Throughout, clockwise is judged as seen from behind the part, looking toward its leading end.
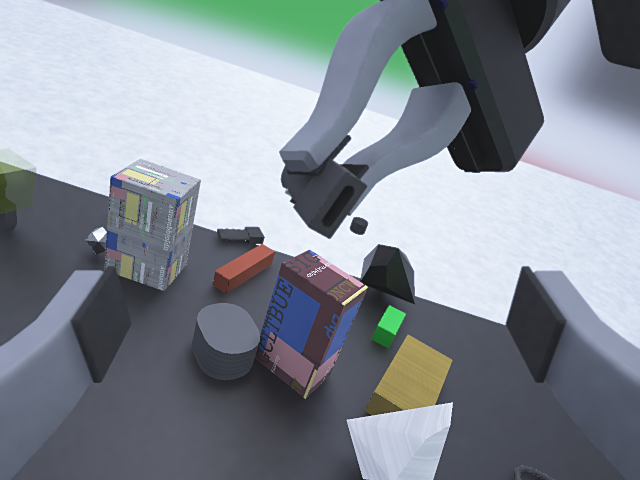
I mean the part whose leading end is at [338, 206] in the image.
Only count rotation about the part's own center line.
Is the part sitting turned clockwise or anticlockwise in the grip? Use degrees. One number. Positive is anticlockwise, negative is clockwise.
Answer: -21
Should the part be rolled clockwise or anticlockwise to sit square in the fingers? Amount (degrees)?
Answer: 21° anticlockwise
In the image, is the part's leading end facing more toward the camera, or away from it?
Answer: toward
